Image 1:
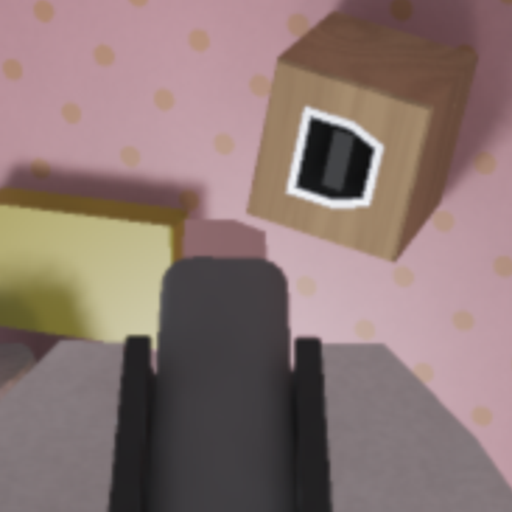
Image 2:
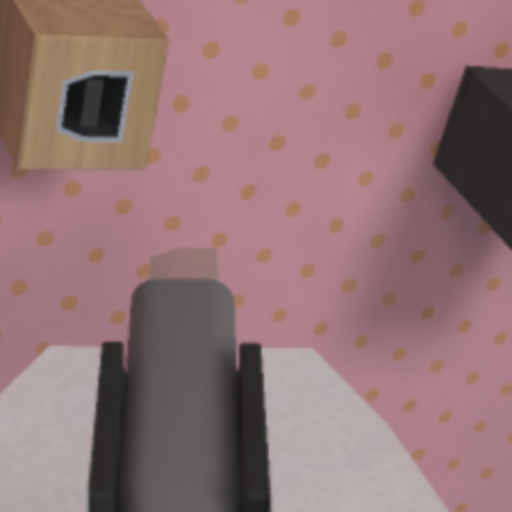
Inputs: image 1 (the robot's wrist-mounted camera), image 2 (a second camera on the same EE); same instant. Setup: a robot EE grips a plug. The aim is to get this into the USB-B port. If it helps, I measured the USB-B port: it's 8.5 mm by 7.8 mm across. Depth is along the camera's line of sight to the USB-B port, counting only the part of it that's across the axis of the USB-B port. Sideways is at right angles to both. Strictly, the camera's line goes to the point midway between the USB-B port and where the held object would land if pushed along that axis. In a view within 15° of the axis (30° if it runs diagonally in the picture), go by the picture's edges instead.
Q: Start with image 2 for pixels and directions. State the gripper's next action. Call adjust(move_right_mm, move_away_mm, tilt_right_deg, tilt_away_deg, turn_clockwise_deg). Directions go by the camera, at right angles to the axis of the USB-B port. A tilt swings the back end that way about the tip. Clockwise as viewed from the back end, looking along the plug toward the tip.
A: adjust(2.0, -2.3, 15, 15, 10)
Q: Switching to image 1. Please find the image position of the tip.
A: (225, 257)
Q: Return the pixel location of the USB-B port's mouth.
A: (335, 162)
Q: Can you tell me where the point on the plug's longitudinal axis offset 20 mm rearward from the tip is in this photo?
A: (223, 373)
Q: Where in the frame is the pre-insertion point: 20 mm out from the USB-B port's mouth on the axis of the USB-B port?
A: (274, 227)
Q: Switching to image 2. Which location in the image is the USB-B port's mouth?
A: (93, 106)
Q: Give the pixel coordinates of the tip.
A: (183, 279)
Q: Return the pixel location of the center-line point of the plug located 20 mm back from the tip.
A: (182, 372)
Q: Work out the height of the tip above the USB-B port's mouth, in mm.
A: 36.0
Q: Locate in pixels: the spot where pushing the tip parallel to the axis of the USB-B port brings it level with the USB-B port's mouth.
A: (89, 128)
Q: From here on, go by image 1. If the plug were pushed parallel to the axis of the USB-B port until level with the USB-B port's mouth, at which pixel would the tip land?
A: (343, 136)
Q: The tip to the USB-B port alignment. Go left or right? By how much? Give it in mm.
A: 0.8 mm left
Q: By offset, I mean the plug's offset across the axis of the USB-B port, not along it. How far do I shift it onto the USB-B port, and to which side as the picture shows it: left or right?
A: 0.8 mm to the left
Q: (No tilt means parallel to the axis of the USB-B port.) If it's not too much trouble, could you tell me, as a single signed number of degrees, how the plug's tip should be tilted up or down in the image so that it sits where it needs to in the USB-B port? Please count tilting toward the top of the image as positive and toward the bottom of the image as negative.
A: -6°
